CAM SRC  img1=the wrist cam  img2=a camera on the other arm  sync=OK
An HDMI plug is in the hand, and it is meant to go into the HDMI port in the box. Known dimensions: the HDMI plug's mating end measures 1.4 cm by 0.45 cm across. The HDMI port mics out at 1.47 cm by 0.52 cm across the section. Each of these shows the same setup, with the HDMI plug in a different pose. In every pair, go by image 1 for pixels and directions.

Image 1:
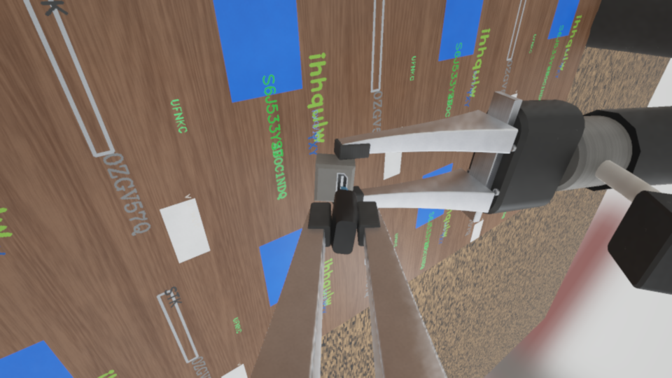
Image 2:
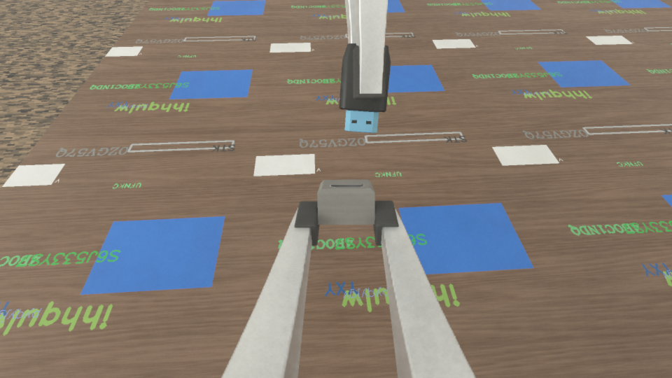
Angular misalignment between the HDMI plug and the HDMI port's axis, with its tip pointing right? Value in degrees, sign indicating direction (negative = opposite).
0

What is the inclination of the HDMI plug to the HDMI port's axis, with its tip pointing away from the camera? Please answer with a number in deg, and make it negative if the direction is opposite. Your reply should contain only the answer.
5
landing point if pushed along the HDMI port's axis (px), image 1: (342, 176)

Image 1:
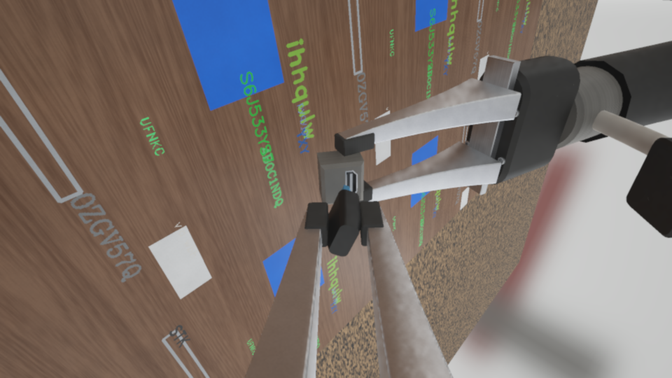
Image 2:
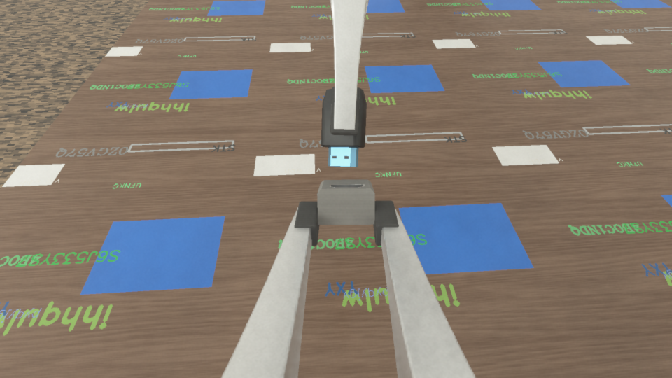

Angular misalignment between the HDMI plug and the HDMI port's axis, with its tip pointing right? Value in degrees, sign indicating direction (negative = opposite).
9

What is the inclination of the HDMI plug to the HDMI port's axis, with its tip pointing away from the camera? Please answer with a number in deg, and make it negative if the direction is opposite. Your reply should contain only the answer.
5
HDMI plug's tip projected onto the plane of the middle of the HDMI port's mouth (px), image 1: (340, 188)
